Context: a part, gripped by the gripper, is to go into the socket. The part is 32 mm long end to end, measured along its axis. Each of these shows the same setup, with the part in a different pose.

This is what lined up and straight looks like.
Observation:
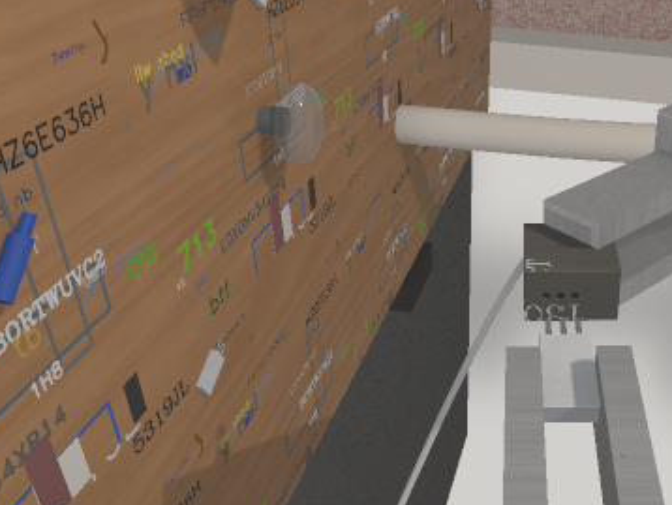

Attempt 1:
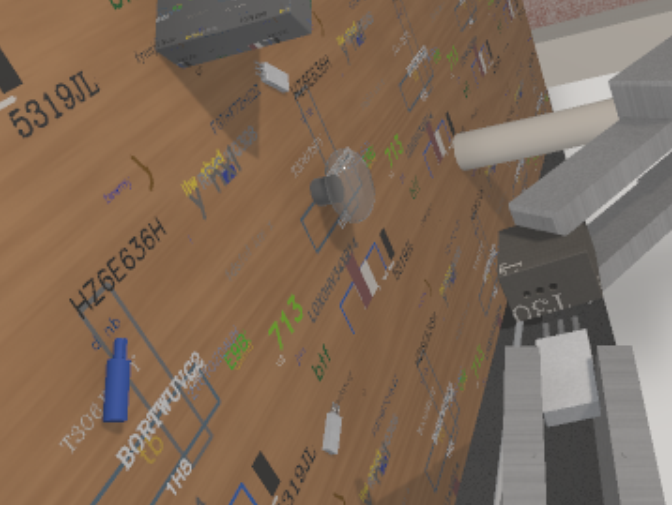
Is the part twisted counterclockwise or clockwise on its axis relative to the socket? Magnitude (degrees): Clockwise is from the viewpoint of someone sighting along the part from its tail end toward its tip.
5° clockwise
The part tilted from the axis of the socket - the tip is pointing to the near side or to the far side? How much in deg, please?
1° to the far side
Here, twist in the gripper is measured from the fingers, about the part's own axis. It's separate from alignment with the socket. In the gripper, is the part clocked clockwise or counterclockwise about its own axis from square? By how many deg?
14° counterclockwise
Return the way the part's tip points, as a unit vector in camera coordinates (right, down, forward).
[-0.03, -0.52, 0.85]

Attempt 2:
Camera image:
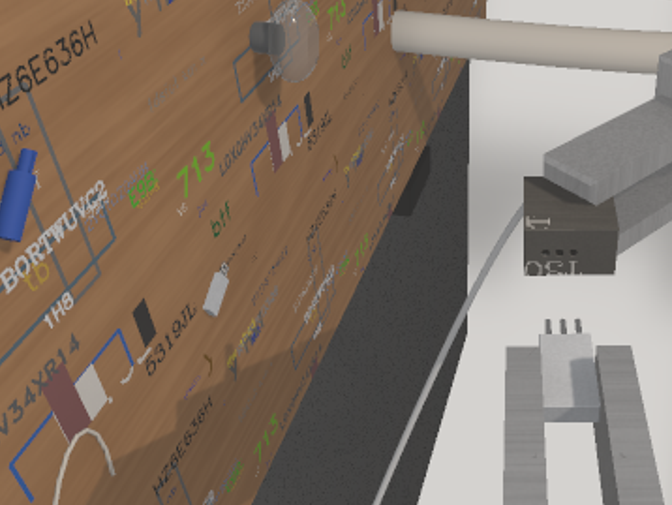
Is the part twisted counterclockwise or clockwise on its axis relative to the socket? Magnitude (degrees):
0°
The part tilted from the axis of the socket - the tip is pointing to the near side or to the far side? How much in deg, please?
7° to the far side
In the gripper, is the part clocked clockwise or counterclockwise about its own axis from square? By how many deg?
0°
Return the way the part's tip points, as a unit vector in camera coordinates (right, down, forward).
[0.00, -0.53, 0.85]

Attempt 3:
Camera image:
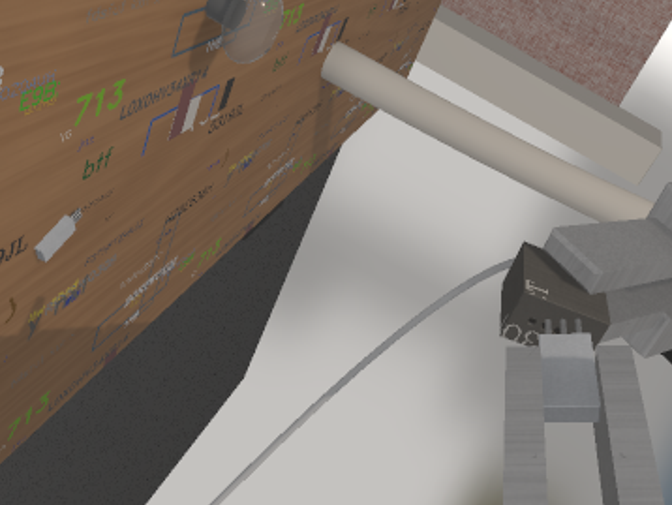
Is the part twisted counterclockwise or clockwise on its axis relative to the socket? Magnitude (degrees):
25° counterclockwise
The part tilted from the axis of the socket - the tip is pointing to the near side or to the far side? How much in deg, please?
0°
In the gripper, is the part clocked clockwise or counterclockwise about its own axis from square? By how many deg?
0°
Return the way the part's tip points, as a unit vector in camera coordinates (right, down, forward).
[0.00, -0.53, 0.85]

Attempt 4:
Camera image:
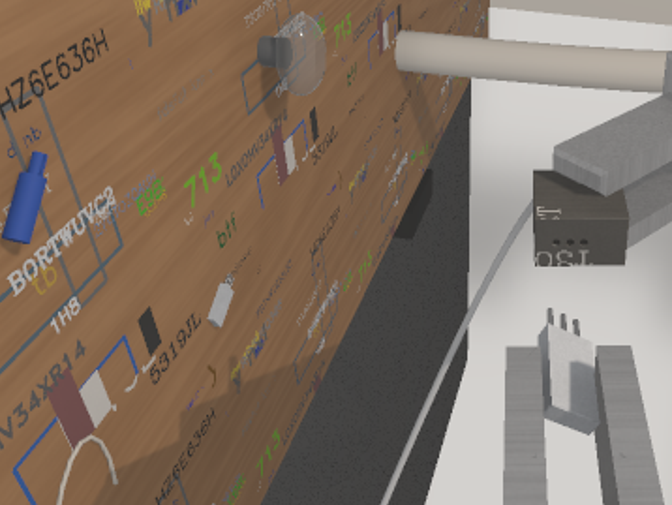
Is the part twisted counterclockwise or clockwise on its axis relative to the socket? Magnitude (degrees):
30° clockwise
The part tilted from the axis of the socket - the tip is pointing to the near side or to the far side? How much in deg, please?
0°
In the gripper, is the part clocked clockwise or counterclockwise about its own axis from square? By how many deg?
30° clockwise
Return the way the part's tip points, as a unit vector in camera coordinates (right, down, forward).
[0.00, -0.61, 0.79]

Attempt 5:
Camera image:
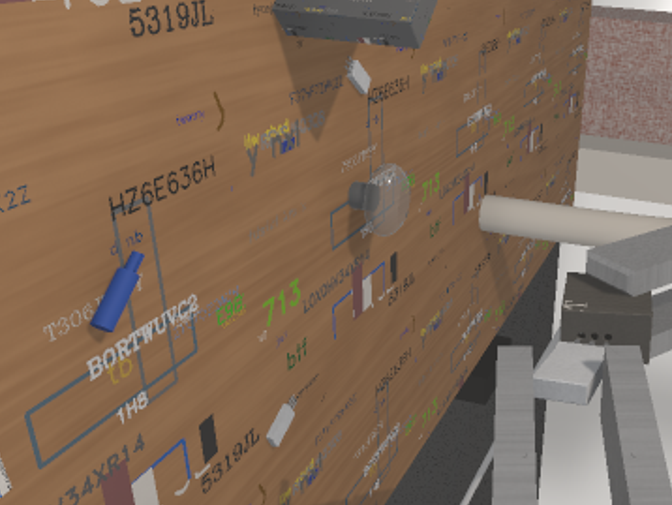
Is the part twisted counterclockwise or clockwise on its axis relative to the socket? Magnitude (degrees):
0°
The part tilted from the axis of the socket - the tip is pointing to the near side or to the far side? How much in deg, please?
11° to the far side
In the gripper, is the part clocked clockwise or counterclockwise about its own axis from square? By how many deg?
3° clockwise
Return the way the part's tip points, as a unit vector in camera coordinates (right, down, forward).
[0.29, -0.22, 0.93]

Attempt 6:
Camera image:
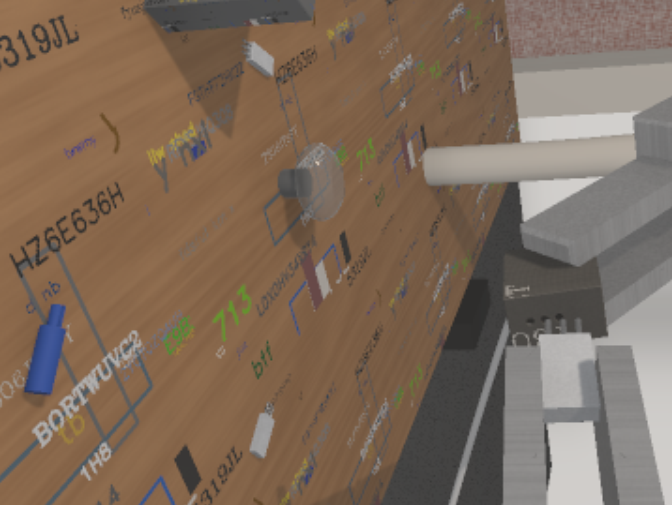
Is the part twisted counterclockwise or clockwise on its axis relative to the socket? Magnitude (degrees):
7° clockwise
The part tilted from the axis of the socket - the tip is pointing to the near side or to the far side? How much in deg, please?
2° to the near side
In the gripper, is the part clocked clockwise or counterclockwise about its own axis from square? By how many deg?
2° counterclockwise
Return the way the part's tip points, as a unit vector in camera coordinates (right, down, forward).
[0.00, -0.53, 0.85]

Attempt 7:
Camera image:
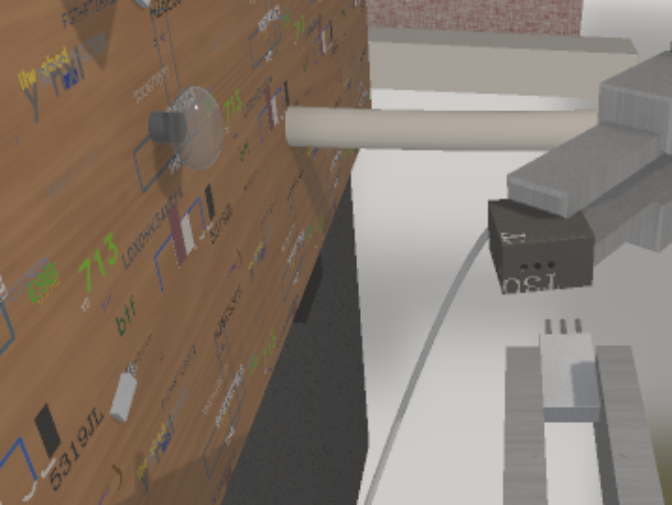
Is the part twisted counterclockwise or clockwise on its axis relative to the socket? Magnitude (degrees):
0°
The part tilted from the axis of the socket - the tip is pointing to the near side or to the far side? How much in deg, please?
3° to the far side
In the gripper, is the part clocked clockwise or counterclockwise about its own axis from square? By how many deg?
0°
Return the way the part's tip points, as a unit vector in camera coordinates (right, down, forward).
[0.00, -0.53, 0.85]
